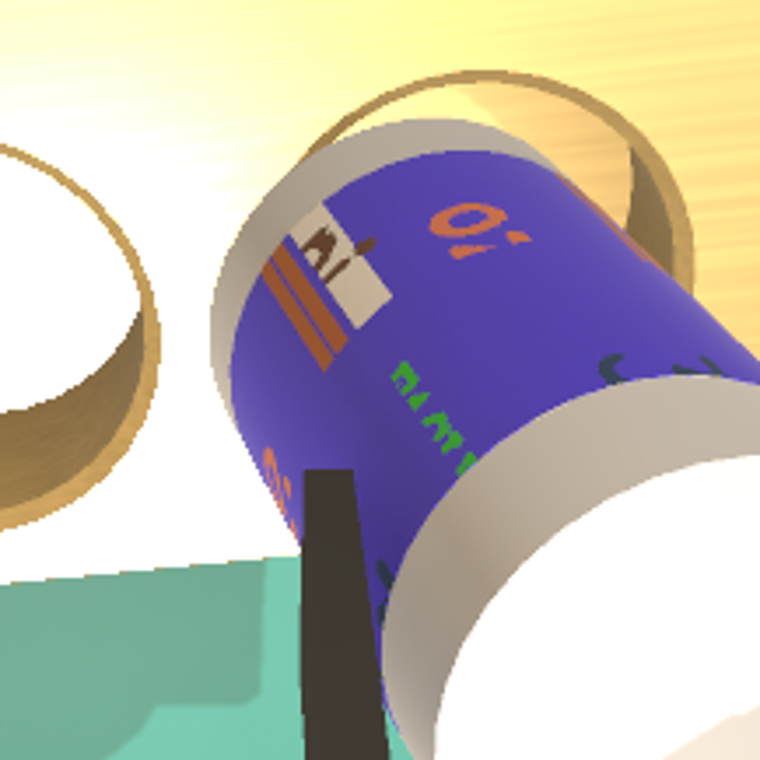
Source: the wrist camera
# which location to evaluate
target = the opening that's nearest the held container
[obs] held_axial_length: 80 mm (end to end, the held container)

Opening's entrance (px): (472, 289)
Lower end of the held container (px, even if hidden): (400, 307)
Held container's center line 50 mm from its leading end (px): (569, 531)
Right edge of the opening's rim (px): (674, 237)
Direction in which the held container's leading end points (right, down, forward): [-0.23, -0.52, 0.82]
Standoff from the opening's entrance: 5 mm
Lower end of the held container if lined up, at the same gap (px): (477, 306)
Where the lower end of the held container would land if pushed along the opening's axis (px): (397, 290)

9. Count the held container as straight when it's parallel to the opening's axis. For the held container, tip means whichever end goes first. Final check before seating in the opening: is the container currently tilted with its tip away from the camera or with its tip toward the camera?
It is tilted with its tip 5° toward the camera.

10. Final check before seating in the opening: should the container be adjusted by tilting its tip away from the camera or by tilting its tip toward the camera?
It should be adjusted by tilting its tip 5° away from the camera.

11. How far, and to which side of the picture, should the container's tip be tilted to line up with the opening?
12° to the right

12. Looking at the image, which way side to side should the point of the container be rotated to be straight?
Right

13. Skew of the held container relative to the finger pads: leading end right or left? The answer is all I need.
Left
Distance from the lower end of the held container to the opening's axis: 8 mm
